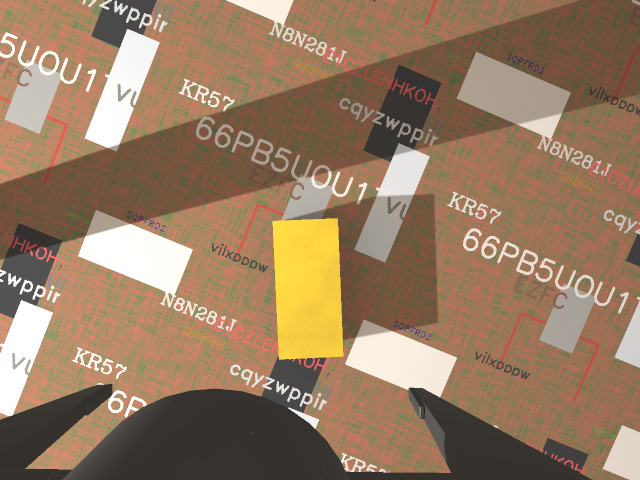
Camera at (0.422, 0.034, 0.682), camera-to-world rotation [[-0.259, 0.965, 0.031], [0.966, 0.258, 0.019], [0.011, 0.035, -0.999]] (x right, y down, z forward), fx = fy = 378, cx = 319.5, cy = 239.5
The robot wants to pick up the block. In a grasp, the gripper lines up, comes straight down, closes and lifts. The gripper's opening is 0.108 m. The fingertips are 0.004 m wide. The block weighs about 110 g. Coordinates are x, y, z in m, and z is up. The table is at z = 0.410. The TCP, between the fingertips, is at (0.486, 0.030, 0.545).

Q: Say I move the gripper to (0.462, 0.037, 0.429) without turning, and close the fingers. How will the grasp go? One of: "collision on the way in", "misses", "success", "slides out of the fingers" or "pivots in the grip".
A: success

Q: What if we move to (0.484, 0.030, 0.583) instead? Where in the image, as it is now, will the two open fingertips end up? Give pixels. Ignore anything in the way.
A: (37, 444) and (444, 448)

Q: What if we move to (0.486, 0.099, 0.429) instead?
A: (304, 340) and (463, 342)

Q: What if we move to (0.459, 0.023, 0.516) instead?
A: (146, 299) and (391, 302)

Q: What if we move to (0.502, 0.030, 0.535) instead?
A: (117, 418) and (390, 421)
